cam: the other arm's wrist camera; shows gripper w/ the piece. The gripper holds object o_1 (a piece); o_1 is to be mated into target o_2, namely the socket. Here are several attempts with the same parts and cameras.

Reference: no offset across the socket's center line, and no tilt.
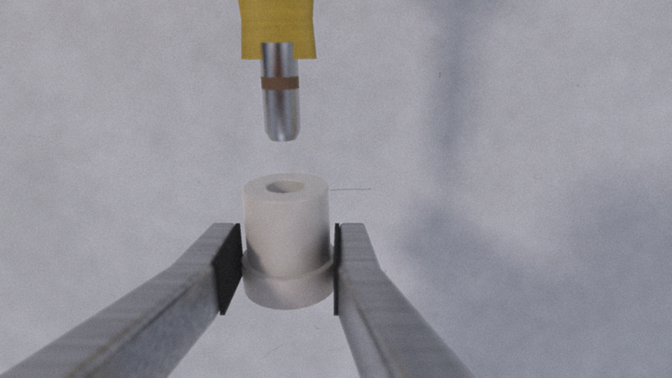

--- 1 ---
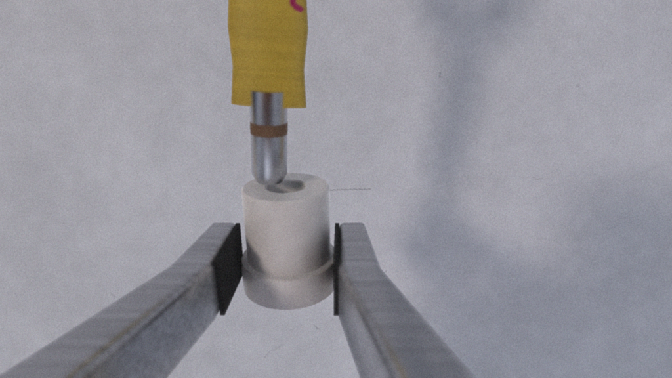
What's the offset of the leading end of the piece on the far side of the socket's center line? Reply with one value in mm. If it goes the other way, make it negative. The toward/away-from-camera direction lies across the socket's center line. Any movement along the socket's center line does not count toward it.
-1.4

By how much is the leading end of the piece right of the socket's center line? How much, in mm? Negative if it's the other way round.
-3.3

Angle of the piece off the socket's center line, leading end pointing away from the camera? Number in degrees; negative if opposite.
+3

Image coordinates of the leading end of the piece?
(269, 180)

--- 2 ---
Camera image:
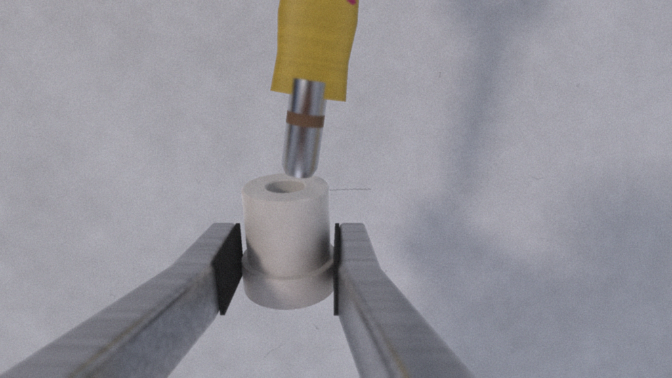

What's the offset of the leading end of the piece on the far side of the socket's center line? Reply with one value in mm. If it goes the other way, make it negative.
-4.3

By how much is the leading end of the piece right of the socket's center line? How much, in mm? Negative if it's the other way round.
+2.8

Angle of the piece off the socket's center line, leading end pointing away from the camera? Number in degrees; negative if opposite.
-2

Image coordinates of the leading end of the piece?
(298, 174)

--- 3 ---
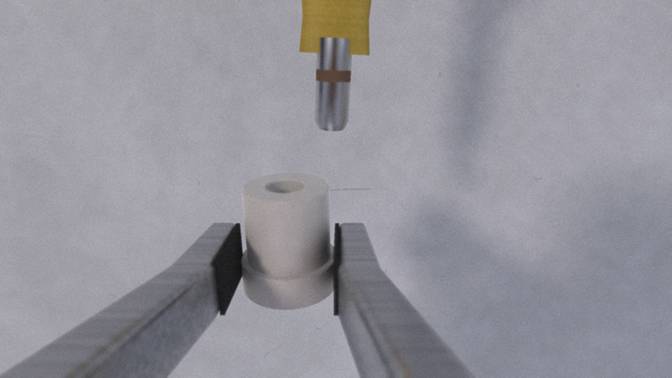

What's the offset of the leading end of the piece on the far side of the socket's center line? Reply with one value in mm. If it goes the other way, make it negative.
+5.3

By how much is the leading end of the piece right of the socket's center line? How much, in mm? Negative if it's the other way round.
+10.3

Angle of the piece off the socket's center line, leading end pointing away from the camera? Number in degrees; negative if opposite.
-1

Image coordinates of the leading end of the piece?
(331, 128)

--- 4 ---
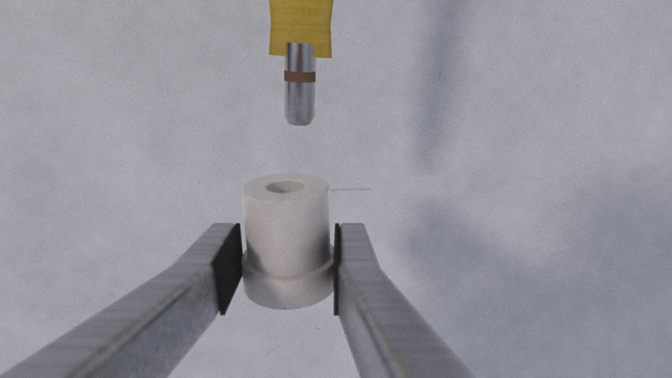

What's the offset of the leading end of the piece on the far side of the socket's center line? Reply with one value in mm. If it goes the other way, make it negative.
+16.5

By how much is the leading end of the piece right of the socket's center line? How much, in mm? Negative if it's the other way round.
+3.8

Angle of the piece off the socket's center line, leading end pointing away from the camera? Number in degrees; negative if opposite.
+2

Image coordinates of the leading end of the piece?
(299, 123)
